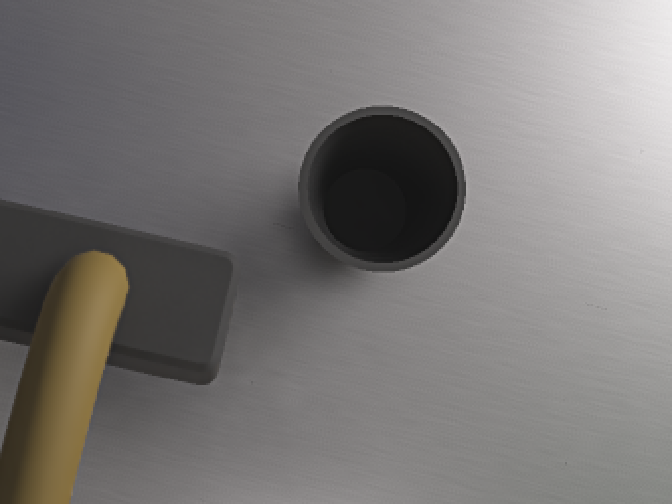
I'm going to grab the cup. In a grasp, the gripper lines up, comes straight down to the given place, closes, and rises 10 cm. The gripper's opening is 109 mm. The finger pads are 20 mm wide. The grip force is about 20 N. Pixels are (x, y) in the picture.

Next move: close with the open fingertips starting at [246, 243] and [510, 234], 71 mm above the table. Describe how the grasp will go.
It's held firmly, and lifts cleanly.
